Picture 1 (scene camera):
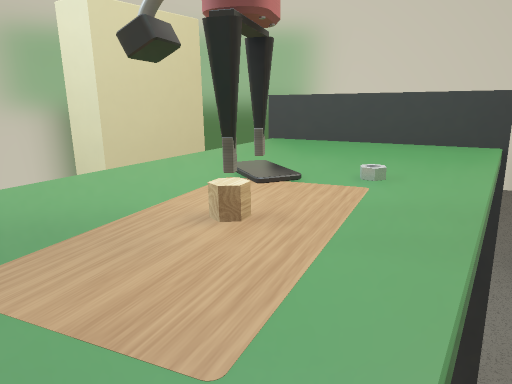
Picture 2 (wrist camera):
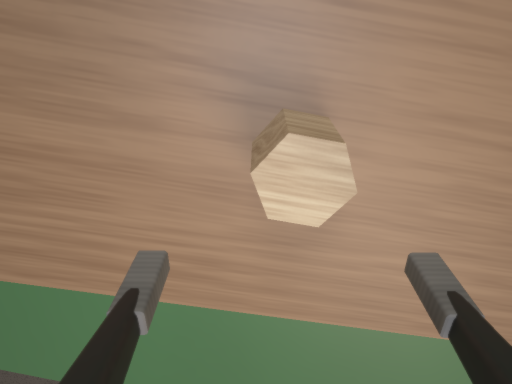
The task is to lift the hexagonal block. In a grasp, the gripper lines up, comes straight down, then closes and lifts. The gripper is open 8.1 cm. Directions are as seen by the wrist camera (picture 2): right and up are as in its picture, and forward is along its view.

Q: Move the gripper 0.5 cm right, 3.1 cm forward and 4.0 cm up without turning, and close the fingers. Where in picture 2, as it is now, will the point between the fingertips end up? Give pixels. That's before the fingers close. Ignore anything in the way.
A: [292, 154]

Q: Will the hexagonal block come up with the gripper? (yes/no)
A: yes

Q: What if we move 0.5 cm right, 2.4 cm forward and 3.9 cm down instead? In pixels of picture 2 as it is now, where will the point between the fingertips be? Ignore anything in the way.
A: [294, 343]

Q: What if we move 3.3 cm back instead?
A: [299, 287]

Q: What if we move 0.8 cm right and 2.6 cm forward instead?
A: [300, 248]

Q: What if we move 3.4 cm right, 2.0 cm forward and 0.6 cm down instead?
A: [367, 266]
